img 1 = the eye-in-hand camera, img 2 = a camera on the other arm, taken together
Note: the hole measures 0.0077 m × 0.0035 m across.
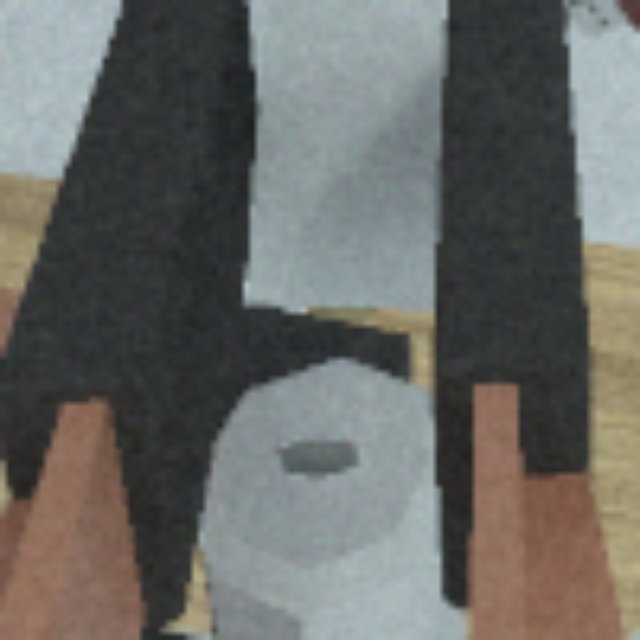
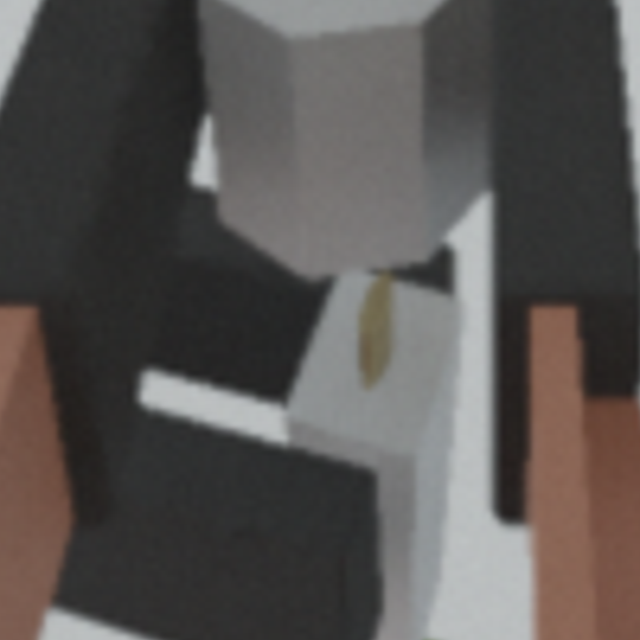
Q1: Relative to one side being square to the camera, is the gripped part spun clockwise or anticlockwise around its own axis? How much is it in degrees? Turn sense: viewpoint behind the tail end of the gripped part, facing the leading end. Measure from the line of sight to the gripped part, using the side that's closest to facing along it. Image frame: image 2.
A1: anticlockwise, 21 degrees
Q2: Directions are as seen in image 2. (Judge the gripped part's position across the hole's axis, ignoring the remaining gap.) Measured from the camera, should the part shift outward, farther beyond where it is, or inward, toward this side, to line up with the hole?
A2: Inward
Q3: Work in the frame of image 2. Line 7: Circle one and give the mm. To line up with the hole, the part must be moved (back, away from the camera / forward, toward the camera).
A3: Forward, toward the camera, 3.4 mm
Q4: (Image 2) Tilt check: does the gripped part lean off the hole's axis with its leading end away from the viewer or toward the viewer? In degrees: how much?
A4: toward, 6 degrees
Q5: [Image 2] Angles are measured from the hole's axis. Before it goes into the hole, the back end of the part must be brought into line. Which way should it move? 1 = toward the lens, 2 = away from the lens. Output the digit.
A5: 1
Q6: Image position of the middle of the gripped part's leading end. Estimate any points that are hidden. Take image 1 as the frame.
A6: (344, 308)
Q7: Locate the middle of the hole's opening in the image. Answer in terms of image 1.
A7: (317, 456)
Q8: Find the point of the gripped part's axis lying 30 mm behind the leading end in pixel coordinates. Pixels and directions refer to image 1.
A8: (357, 51)
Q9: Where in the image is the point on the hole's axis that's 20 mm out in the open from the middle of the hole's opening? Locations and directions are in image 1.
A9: (303, 300)
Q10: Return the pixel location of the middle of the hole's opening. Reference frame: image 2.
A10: (358, 181)
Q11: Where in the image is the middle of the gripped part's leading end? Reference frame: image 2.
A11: (375, 301)
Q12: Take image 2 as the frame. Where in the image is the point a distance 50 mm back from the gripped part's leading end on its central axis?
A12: (383, 576)
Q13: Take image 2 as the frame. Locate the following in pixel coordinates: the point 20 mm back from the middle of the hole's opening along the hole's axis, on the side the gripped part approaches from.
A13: (366, 341)
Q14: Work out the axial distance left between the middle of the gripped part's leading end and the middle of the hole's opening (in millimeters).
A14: 19.3 mm
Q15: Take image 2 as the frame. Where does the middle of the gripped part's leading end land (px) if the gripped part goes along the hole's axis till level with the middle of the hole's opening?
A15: (369, 149)
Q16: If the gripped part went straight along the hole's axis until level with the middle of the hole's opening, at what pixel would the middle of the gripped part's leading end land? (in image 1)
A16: (355, 457)
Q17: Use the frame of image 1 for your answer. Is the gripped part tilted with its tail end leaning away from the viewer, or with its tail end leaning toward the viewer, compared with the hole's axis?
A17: toward
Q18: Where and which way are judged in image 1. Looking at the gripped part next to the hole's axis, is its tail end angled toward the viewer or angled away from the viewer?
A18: toward
